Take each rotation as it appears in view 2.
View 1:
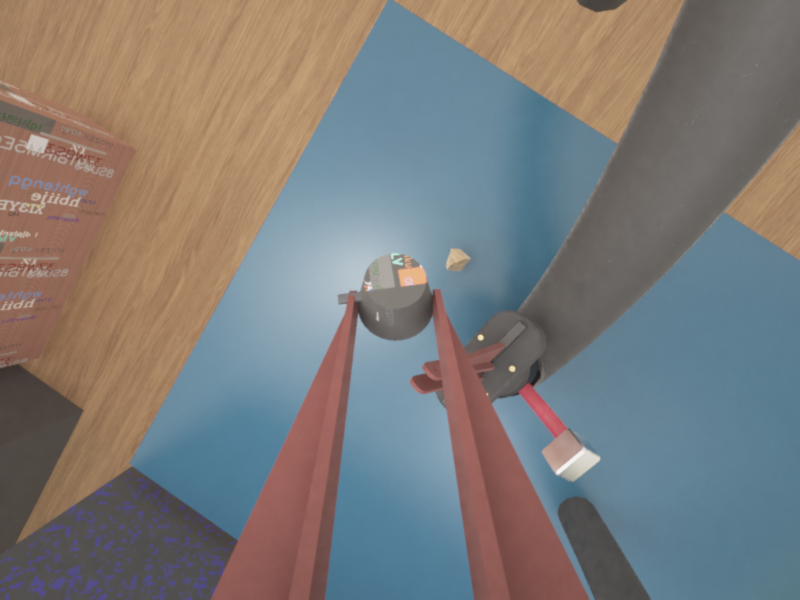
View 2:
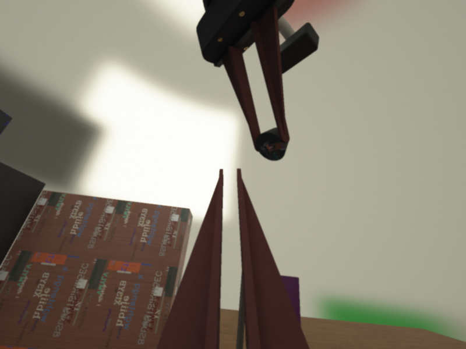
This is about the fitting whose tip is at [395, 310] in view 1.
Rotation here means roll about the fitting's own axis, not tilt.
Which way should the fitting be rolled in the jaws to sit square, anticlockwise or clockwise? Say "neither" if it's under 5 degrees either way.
Anticlockwise
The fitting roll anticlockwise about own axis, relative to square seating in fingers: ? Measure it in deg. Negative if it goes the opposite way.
-7.6
